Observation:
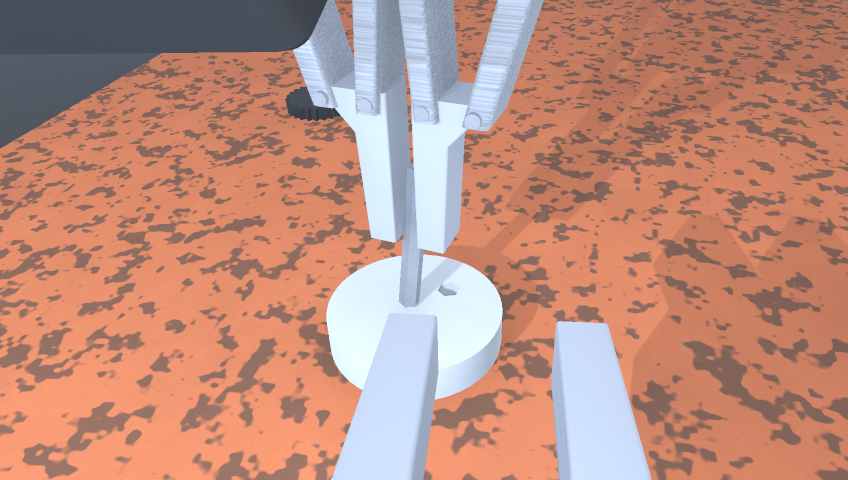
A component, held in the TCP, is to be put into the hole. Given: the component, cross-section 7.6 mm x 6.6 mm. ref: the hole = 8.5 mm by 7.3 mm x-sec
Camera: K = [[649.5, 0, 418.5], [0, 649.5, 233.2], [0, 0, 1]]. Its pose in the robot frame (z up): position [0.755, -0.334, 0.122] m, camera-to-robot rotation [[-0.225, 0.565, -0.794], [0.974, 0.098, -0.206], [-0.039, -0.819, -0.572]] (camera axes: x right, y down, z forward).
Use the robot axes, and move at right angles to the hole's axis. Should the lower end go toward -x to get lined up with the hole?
yes
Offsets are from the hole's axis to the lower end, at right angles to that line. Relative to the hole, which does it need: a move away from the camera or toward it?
away
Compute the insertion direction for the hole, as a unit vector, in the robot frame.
[0.00, 0.00, -1.00]
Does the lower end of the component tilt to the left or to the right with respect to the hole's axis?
left
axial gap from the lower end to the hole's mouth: 0.5 mm
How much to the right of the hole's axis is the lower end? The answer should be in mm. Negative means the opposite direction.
-14.9
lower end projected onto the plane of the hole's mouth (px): (409, 303)
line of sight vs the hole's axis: 50 degrees
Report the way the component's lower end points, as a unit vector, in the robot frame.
[0.04, -0.10, -0.99]
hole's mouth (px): (448, 289)
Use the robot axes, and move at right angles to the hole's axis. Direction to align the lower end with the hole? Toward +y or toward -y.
+y
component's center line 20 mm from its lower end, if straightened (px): (406, 258)
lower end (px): (408, 302)
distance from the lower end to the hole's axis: 16.5 mm
